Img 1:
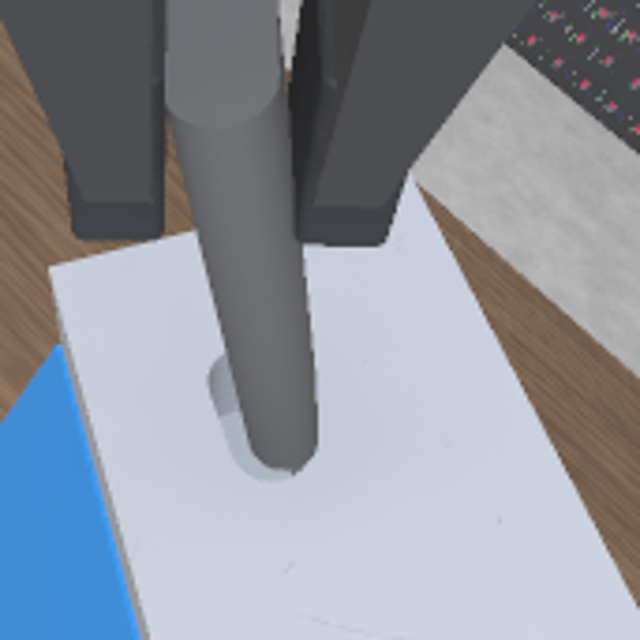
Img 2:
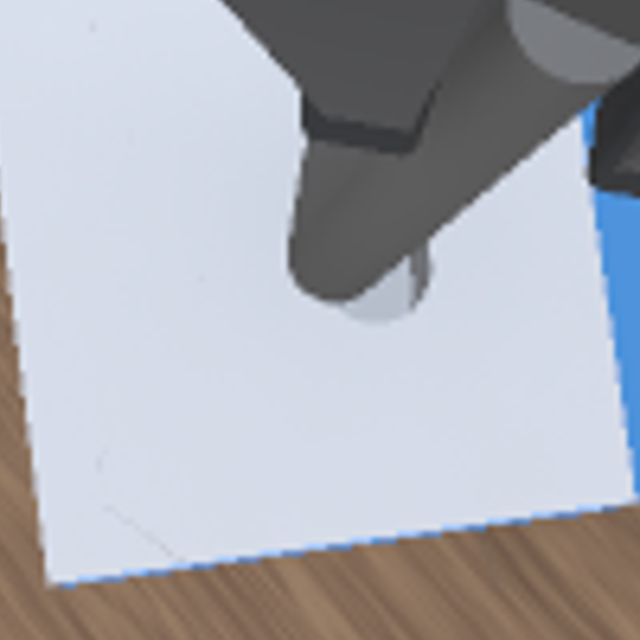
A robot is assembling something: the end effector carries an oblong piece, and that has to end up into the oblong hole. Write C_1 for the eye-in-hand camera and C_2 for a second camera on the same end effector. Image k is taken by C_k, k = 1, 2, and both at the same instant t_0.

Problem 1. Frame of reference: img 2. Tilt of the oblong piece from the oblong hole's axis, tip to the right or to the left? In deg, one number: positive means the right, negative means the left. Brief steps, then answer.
Tip at (341, 210)
50 mm back along its center line: (446, 96)
If it were straight, that would be at (370, 128)
The difference has a component of 76.2 px to the right
At about 11.16 px/mm, that's 76.2 / 11.16 = 6.8 mm
Its back end leans asin(6.8 / 50) = 8° that way, so its tip points to the left
So: -8
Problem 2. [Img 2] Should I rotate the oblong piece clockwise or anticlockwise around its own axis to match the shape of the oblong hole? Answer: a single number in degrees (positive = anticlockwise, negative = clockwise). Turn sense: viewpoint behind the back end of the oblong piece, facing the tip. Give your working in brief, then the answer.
Across its tip, its midline runs from (295, 200) to (387, 219)
Matched to the oblong hole, that would run from (294, 215) to (387, 205)
So it's rolled about 18° clockwise
So: 18
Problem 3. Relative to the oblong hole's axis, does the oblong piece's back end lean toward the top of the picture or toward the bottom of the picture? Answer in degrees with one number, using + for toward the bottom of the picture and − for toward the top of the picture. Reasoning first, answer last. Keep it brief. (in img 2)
Tip at (341, 210)
50 mm back along its center line: (446, 96)
If it were straight, that would be at (370, 128)
The difference has a component of 33.8 px toward the top of the picture
At about 11.06 px/mm, that's 33.8 / 11.06 = 3.1 mm
Its back end leans asin(3.1 / 50) = 4° that way, so its tip points toward the bottom of the picture
So: -4
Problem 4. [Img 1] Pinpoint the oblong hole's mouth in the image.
(258, 412)
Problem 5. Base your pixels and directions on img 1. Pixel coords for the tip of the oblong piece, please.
(282, 402)
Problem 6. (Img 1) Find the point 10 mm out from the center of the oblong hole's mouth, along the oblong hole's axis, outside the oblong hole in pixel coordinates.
(261, 383)
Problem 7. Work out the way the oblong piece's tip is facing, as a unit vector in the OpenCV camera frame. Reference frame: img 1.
[0.18, 0.53, 0.83]
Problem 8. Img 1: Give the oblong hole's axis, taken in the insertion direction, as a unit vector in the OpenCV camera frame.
[0.05, 0.60, 0.80]
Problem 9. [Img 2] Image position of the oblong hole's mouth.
(369, 222)
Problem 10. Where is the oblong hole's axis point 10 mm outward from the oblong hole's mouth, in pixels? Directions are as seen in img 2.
(375, 209)
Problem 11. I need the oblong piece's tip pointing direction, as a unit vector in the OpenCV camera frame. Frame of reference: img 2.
[-0.21, 0.14, 0.97]
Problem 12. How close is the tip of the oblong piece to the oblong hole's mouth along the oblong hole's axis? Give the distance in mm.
3.9 mm
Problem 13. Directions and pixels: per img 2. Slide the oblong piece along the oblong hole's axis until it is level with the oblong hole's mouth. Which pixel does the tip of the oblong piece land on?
(339, 215)
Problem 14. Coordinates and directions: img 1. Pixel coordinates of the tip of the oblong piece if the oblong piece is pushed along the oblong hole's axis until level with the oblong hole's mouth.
(280, 413)
